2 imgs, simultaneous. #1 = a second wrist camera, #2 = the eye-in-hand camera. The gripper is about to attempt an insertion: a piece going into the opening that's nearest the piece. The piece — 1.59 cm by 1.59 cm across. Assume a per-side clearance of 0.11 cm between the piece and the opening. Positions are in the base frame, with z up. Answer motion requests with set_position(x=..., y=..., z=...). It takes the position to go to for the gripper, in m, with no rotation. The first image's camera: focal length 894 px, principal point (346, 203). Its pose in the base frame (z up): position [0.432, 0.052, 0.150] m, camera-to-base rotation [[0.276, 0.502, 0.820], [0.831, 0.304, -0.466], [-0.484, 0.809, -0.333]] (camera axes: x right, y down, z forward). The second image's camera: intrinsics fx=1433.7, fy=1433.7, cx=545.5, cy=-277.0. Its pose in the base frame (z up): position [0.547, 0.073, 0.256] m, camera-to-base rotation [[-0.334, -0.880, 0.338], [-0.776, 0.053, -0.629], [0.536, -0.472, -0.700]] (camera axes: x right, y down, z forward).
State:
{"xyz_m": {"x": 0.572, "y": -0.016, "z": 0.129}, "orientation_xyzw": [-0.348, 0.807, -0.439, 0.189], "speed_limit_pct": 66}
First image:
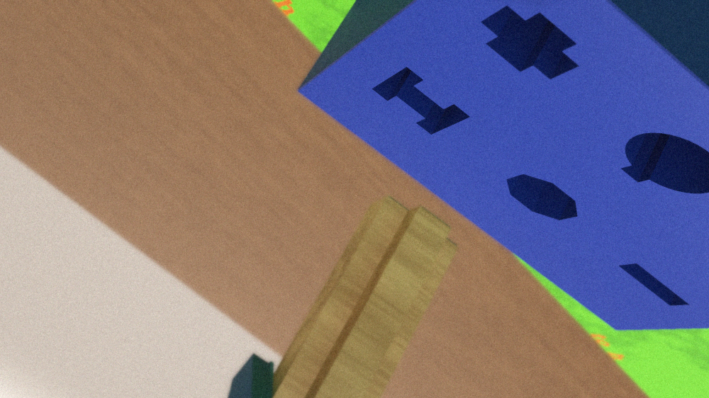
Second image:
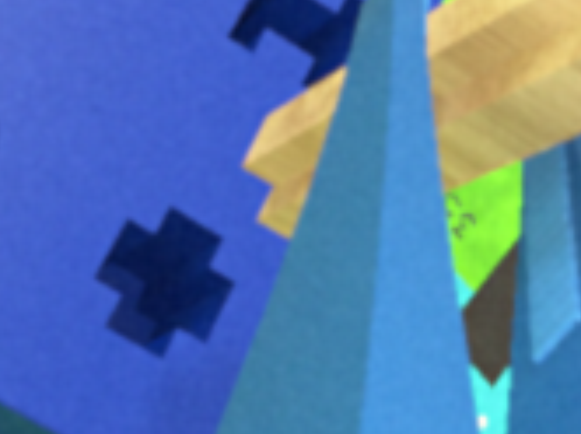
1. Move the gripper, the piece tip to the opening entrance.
set_position(x=0.569, y=-0.012, z=0.088)

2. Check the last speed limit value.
66%

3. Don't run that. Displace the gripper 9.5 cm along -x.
set_position(x=0.477, y=-0.016, z=0.129)
